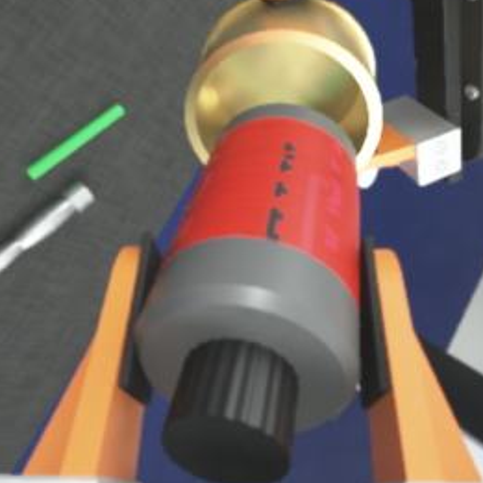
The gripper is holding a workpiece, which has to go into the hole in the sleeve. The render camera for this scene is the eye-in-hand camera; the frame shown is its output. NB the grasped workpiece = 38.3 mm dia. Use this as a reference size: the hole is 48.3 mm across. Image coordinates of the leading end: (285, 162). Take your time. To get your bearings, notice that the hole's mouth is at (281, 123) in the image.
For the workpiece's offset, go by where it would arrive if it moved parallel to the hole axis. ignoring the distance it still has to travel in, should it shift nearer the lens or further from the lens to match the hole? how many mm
nearer the lens, 6 mm
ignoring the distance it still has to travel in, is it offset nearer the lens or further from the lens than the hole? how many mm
further from the lens, 6 mm
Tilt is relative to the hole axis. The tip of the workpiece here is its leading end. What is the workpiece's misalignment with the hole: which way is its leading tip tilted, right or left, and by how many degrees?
Right, 4 degrees
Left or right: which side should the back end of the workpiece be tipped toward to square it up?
Right
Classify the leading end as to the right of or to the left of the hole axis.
right
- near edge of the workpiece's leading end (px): (290, 106)
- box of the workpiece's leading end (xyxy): [222, 106, 350, 212]
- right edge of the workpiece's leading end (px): (349, 171)
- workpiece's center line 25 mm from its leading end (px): (272, 226)
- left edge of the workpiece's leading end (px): (222, 154)
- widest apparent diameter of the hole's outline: 175 px
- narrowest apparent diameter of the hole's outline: 150 px
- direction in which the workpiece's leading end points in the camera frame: [0.15, -0.50, 0.85]
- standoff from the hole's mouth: 9 mm
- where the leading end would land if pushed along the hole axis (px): (286, 143)
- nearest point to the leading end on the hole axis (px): (279, 142)
